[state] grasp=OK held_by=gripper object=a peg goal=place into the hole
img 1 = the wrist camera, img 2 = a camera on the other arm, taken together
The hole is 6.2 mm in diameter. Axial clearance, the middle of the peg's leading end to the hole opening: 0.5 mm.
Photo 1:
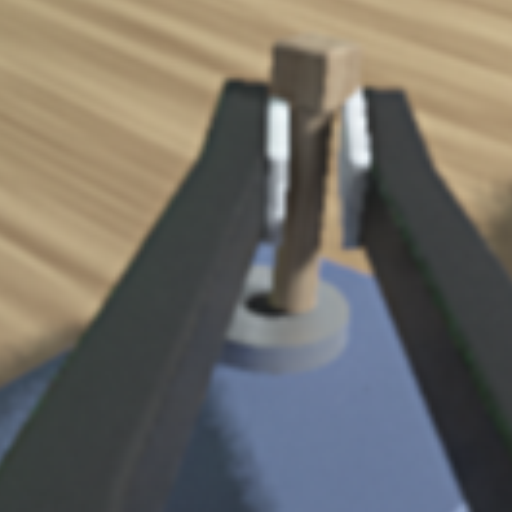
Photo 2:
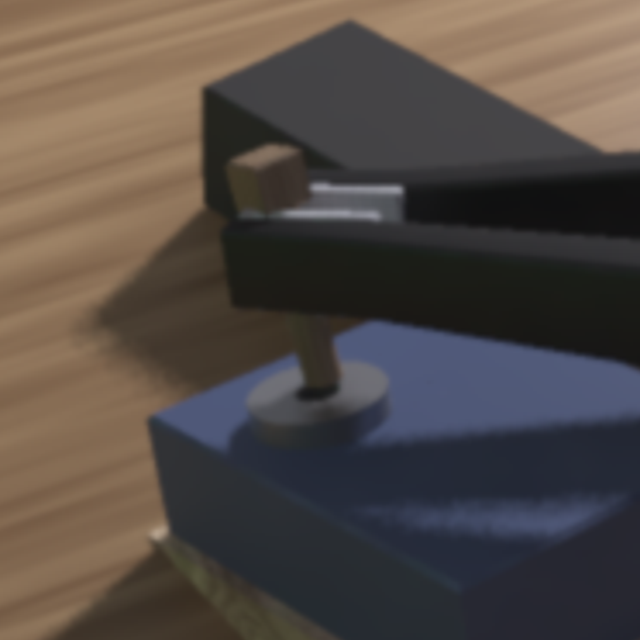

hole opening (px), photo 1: [268, 304]
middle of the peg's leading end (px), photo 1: [292, 302]
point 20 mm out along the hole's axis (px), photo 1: [280, 164]
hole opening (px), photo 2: [317, 391]
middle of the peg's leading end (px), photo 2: [323, 379]
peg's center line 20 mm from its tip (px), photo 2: [288, 251]
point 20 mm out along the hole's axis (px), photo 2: [294, 263]
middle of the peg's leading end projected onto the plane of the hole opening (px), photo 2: [324, 382]
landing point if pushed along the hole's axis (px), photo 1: [291, 306]
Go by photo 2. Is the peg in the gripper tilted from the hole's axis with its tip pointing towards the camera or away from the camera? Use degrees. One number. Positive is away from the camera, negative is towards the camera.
-4
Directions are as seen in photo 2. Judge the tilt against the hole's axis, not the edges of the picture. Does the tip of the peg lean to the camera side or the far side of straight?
It leans to the camera side, by 4°.
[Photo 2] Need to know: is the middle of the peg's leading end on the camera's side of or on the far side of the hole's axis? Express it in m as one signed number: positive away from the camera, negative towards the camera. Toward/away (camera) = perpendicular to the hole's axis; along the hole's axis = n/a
+0.003
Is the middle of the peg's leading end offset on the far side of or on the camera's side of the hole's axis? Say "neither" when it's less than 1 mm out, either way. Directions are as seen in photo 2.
far side
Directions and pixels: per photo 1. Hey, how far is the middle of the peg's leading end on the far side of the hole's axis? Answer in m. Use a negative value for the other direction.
0.000
